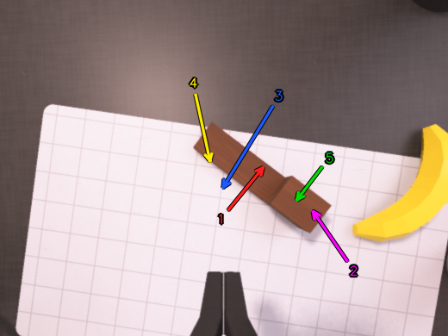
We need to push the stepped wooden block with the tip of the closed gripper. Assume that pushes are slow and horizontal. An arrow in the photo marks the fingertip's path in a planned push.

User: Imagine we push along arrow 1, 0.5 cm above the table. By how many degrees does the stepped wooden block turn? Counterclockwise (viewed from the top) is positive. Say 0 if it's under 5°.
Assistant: -35
